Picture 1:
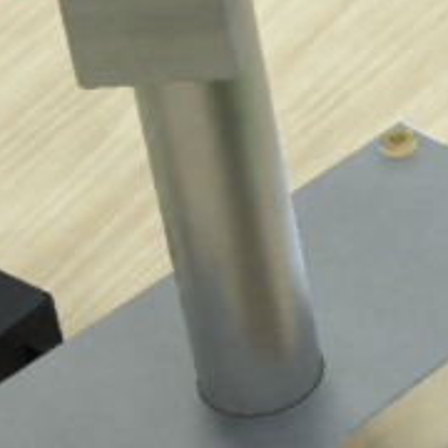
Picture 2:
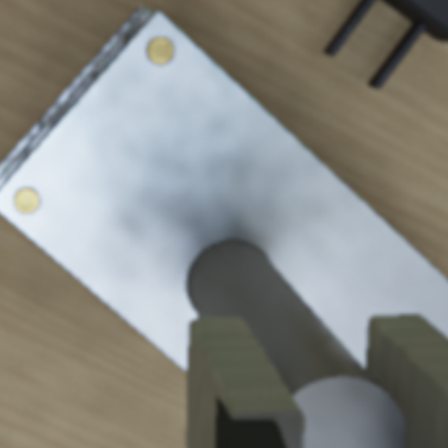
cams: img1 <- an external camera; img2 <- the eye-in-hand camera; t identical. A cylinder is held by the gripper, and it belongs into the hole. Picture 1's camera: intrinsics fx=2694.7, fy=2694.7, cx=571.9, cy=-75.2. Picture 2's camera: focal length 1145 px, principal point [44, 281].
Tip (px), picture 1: [260, 373]
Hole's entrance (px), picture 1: [260, 373]
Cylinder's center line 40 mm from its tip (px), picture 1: [215, 152]
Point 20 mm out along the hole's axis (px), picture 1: [238, 266]
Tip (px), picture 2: [231, 284]
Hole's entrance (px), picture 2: [231, 284]
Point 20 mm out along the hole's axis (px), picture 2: [249, 311]
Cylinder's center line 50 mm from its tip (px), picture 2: [283, 361]
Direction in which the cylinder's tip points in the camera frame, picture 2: [-0.01, -0.25, 0.97]
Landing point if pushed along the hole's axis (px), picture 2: [231, 284]
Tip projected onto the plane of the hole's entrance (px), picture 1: [260, 373]
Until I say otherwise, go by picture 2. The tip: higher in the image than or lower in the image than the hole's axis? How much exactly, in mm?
0.0 mm
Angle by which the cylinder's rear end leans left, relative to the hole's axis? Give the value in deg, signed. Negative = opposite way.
0
